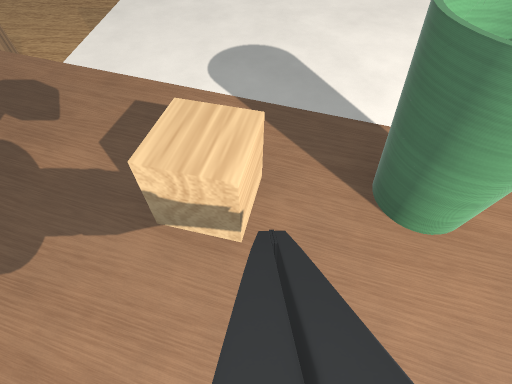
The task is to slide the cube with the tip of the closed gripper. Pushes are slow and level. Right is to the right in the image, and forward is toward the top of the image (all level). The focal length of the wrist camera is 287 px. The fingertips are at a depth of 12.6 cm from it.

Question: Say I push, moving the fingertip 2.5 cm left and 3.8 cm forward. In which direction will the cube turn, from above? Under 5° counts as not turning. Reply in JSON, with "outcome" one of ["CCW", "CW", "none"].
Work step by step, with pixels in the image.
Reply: The push goes from (271, 243) to (220, 178).
In the image, it goes mostly up.
The center of mass is at (208, 170). Projected to the push's height, it's at (206, 158).
The push's line passes through the center of mass.
Pushing up, through the center of mass, slides it with almost no turn.
Answer: {"outcome": "none"}
